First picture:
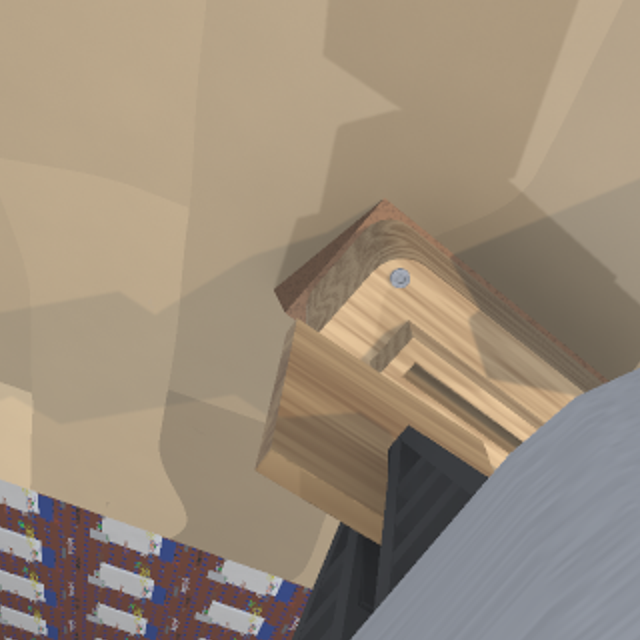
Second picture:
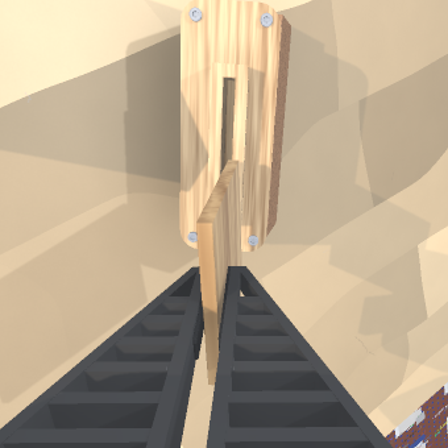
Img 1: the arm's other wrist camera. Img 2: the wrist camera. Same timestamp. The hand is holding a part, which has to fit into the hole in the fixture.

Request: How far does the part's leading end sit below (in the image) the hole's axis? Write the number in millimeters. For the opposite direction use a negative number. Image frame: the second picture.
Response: 27.4
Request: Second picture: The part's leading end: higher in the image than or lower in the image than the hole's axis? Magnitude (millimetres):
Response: Lower, 27.4 mm
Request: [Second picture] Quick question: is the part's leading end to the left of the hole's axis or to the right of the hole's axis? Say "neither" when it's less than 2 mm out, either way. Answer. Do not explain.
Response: Right
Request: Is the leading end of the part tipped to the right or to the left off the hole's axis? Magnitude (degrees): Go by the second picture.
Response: Right, 4 degrees
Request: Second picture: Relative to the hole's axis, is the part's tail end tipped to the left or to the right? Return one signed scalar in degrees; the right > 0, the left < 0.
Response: -4
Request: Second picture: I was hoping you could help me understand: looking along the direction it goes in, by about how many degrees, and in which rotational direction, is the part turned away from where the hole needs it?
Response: 4° counterclockwise
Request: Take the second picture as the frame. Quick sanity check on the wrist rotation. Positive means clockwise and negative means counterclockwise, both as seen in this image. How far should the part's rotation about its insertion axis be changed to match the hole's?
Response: 4°
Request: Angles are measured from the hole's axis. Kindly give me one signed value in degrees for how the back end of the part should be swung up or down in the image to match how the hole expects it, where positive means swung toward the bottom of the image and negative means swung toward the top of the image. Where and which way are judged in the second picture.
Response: -6°
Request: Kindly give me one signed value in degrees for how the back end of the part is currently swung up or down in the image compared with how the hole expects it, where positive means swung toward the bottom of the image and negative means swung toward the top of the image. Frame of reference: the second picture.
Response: +6°
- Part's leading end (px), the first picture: (388, 388)
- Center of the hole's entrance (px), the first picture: (489, 429)
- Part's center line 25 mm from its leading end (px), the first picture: (393, 437)
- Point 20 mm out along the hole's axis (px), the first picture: (508, 478)
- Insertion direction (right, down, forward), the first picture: [-0.18, -0.39, 0.91]
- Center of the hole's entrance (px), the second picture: (226, 149)
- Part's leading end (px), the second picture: (235, 223)
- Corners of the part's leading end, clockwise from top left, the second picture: (228, 159), (239, 159), (242, 279), (232, 279)
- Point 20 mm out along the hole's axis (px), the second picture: (222, 155)
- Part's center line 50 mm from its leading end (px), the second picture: (217, 287)
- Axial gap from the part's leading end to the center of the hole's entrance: 3.9 mm
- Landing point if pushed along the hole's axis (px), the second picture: (236, 221)
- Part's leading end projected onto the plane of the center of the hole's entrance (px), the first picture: (386, 380)
